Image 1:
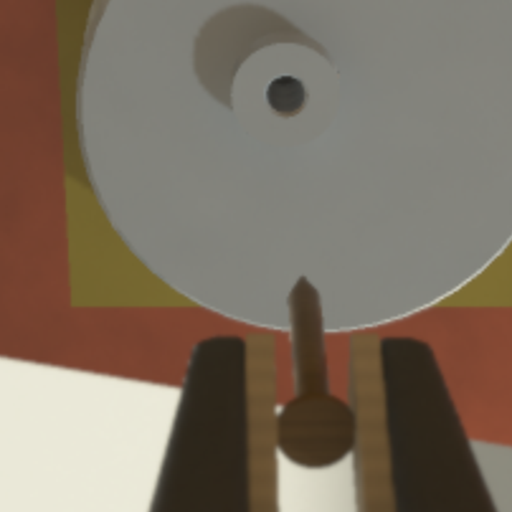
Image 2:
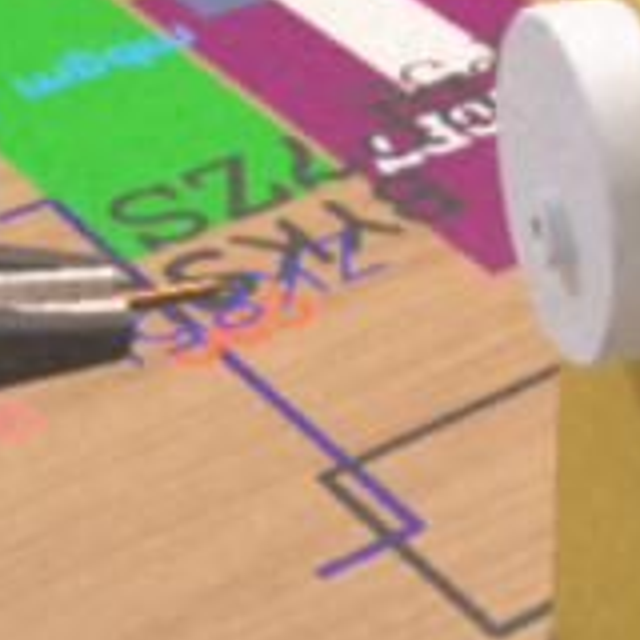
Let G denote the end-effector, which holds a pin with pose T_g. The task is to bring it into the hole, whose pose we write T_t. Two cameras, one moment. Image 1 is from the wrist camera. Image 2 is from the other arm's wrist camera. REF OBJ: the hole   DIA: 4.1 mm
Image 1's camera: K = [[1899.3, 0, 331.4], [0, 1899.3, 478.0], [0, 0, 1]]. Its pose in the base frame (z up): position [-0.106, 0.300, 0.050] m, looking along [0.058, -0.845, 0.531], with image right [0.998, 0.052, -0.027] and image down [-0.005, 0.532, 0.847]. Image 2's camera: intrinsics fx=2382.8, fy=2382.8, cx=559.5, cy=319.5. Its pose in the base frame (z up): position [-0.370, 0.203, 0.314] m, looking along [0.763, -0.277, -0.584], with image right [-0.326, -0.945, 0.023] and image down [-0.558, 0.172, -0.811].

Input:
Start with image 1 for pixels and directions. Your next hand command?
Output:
It's lined up and straight, so slide it straight in.
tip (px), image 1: (302, 277)
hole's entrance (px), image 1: (285, 95)
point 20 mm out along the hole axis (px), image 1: (292, 170)
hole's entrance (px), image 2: (536, 230)
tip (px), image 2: (235, 284)
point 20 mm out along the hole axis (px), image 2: (403, 253)
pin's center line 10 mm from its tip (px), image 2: (164, 297)
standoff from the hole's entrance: 44.3 mm
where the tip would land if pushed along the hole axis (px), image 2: (536, 233)
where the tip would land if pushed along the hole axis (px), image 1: (286, 91)

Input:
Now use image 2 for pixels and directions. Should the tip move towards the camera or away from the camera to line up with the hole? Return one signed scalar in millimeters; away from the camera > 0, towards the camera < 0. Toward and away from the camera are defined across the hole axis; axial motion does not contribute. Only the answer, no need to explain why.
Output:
-0.3
